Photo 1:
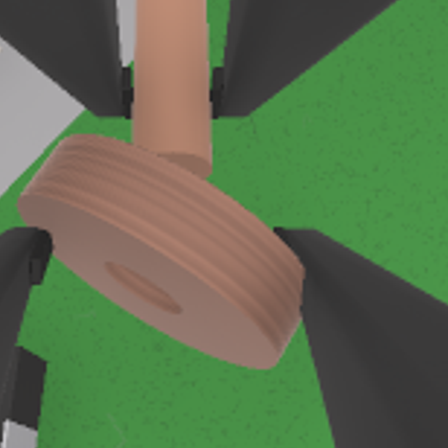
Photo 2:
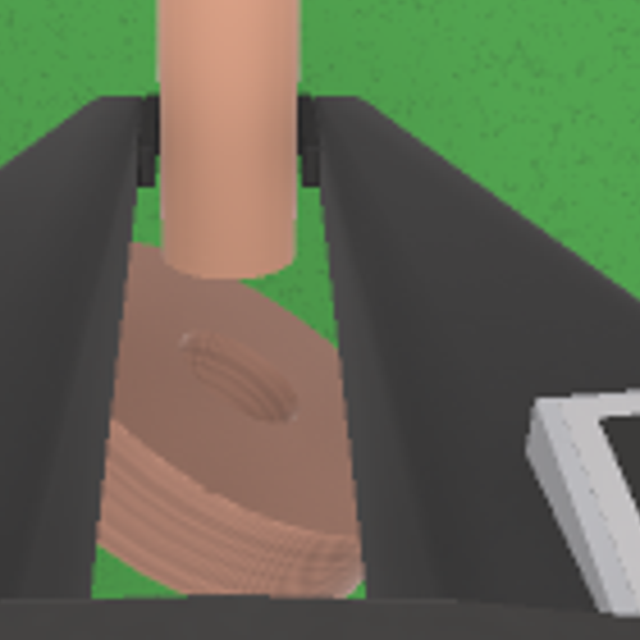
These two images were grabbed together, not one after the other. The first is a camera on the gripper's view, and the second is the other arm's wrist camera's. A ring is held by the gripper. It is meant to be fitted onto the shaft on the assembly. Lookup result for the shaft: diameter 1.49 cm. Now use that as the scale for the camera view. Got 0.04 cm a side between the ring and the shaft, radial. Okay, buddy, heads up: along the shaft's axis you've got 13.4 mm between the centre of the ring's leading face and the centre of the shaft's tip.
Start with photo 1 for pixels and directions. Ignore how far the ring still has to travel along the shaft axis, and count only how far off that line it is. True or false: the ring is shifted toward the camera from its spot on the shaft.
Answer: True
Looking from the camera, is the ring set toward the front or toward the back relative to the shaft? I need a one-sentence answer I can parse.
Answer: It is set toward the front.
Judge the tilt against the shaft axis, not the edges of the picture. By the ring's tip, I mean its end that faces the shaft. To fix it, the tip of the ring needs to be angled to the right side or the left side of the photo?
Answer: It needs to be angled to the left side.
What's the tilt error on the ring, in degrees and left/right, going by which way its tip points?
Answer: 31° right
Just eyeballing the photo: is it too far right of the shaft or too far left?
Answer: It's too far right.
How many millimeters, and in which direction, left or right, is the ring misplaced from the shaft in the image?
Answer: 1.5 mm, right
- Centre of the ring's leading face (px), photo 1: x=180, y=229
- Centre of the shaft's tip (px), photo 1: x=171, y=170
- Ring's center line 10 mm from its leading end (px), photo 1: x=149, y=277
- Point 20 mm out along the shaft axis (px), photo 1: x=172, y=274
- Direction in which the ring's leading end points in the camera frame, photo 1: [0.52, -0.75, 0.40]
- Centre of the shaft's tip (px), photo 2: x=228, y=251
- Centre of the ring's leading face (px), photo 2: x=241, y=375
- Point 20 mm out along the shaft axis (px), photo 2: x=228, y=404
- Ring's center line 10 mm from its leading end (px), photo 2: x=195, y=438
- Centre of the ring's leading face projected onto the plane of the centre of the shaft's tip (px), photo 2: x=241, y=269
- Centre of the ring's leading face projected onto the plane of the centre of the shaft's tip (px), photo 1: x=180, y=158
